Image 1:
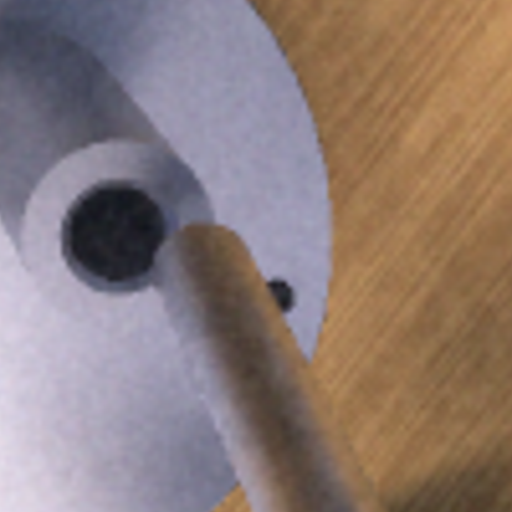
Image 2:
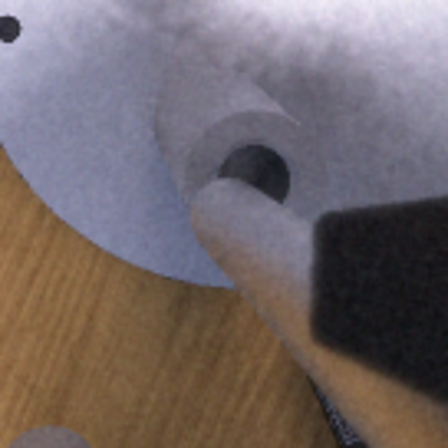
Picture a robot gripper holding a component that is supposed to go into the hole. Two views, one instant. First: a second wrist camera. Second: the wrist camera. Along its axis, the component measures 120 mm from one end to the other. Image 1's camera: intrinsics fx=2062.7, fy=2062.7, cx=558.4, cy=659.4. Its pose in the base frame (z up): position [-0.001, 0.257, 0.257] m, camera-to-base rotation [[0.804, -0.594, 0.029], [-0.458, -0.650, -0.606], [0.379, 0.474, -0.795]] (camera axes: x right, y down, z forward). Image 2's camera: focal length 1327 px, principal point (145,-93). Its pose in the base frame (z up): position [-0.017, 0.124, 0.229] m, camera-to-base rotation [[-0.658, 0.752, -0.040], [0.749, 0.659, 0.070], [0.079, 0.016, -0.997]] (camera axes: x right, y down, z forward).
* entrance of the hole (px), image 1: (120,237)
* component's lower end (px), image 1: (202,268)
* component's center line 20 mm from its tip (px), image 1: (245,359)
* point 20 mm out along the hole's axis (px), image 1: (163,300)
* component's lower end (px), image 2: (228,217)
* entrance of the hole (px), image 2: (255,183)
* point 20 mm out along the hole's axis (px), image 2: (280,218)
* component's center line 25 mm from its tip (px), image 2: (260,246)
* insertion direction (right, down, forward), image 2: [-0.08, -0.02, 1.00]
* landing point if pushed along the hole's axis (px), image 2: (216,196)
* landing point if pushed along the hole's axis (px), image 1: (174,231)
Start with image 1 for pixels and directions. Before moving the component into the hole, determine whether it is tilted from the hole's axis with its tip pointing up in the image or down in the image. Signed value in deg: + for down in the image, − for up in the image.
-6
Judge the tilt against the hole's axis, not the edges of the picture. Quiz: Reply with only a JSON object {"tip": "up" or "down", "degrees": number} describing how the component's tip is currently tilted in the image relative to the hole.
{"tip": "up", "degrees": 6}
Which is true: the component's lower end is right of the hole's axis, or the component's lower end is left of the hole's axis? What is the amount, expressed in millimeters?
5.8 mm right
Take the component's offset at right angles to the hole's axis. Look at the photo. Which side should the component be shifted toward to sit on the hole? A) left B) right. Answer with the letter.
A
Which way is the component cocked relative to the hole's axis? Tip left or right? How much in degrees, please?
2° right
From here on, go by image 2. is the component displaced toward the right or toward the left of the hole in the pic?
toward the left
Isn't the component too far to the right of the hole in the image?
No
